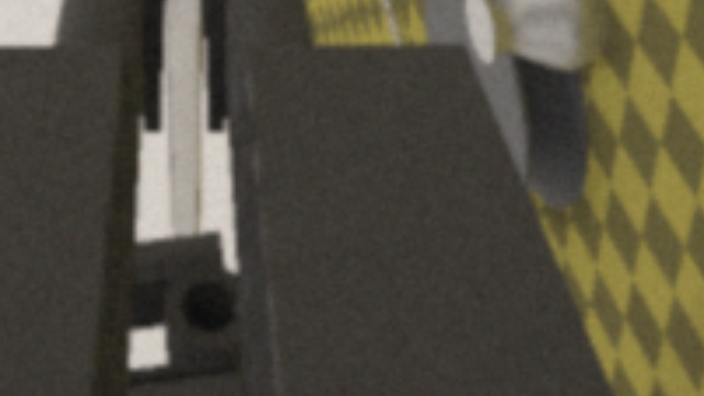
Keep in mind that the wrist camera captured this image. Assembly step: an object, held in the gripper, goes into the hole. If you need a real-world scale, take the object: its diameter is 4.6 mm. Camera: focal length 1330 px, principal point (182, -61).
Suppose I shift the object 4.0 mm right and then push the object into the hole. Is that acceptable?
Yes. It's already straight, so go ahead.
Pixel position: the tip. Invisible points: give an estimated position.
(185, 225)
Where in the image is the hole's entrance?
(209, 306)
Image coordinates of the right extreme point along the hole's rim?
(237, 306)
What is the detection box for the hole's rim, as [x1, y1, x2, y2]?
[181, 280, 237, 332]
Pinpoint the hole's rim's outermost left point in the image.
(181, 305)
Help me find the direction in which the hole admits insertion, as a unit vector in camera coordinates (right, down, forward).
[0.00, 0.66, 0.75]
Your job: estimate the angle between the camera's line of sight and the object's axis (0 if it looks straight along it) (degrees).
29
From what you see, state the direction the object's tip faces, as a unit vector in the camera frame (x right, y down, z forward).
[0.00, 0.66, 0.75]
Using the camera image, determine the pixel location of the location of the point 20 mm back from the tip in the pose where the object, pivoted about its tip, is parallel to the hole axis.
(184, 153)
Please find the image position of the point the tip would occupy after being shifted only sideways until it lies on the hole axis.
(211, 217)
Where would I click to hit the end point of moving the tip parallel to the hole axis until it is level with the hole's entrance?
(185, 313)
